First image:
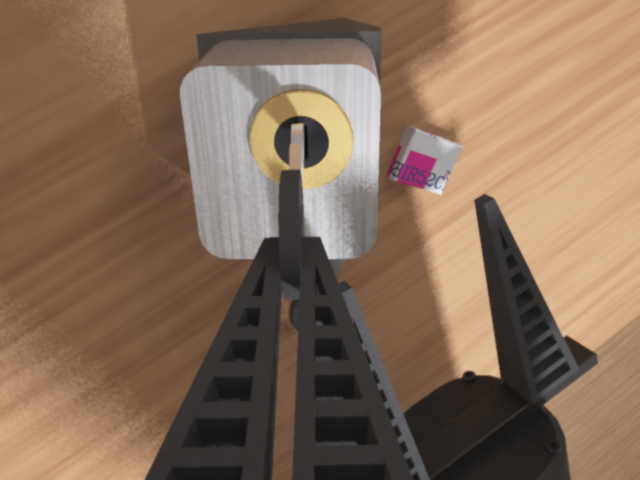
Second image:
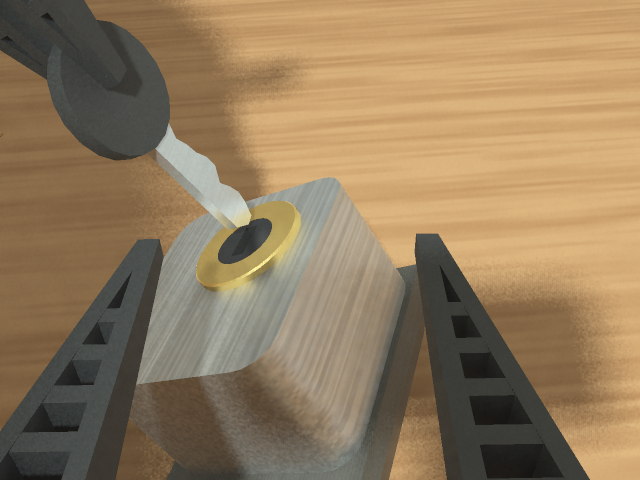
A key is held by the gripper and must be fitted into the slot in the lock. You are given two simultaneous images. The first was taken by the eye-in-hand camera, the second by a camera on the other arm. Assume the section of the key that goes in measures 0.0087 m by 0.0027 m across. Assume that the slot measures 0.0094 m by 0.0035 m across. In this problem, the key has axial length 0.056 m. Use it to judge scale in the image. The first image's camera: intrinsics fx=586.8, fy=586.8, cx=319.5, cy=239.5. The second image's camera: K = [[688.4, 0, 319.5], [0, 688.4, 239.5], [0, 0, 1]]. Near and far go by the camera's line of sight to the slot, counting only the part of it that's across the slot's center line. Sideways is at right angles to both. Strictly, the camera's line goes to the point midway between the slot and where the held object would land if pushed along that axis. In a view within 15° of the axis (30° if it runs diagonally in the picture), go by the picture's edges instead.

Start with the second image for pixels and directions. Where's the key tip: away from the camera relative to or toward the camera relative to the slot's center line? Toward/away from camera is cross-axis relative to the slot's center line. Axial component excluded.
away
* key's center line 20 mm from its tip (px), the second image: [189, 165]
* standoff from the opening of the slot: 2.1 mm
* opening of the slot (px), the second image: [244, 240]
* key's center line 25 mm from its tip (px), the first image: [295, 184]
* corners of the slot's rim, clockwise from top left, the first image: [294, 125], [307, 125], [308, 159], [295, 159]
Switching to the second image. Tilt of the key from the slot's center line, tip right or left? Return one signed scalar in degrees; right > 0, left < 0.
+7
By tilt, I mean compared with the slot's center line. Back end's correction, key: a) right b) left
a
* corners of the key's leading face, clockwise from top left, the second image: [242, 217], [251, 215], [248, 224], [239, 226]
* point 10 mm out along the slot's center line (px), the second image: [219, 208]
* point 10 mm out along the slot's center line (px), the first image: [299, 156]
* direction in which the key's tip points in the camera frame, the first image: [0.00, -0.65, 0.76]
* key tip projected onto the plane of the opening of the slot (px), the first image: [298, 125]
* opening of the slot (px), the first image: [301, 142]
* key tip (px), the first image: [298, 128]
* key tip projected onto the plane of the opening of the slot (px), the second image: [250, 227]
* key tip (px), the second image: [245, 221]
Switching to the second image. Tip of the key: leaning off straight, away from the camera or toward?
Away
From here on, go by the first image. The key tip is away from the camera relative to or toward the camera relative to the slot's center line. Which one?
toward
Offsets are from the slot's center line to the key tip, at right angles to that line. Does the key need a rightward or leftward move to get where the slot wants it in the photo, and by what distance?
Rightward, 1.5 mm
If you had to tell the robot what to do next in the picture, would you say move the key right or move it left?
I'd say move it right.
